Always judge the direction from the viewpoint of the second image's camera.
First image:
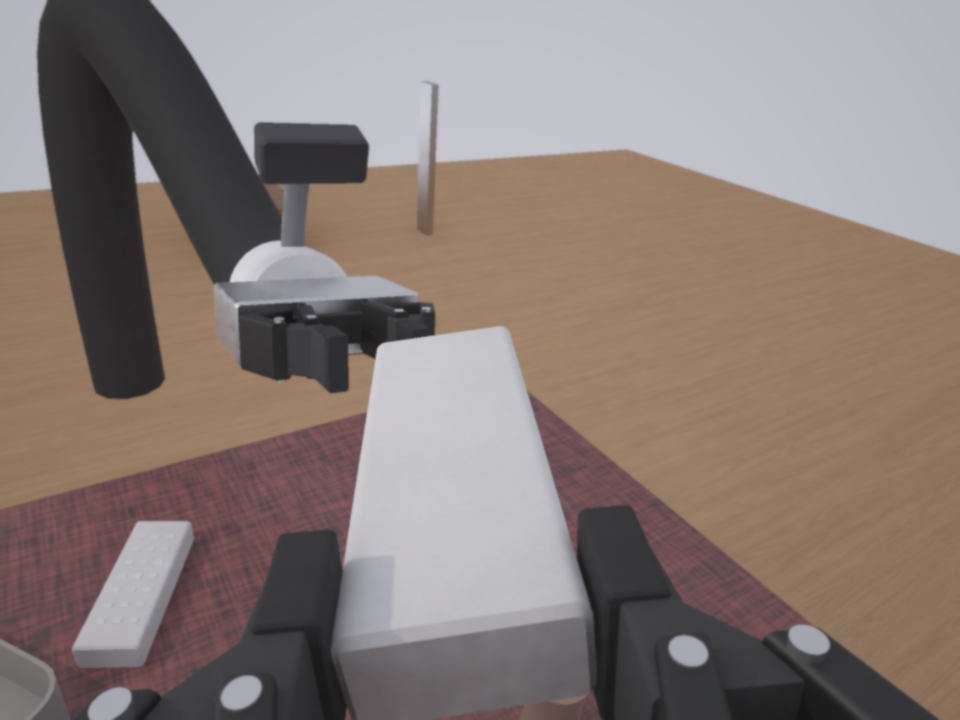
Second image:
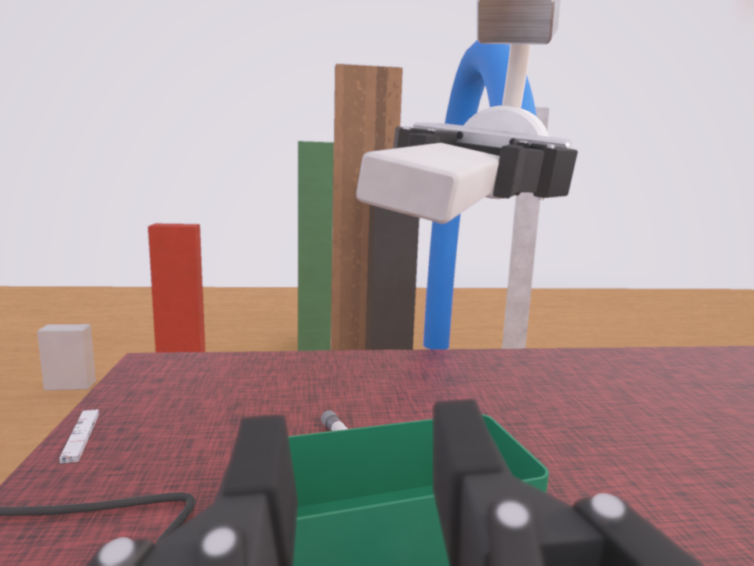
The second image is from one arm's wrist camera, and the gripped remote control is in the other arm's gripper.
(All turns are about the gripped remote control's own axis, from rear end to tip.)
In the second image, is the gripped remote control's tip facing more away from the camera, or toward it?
Toward
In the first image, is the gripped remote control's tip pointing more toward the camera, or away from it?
Away
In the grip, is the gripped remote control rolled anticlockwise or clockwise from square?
Clockwise
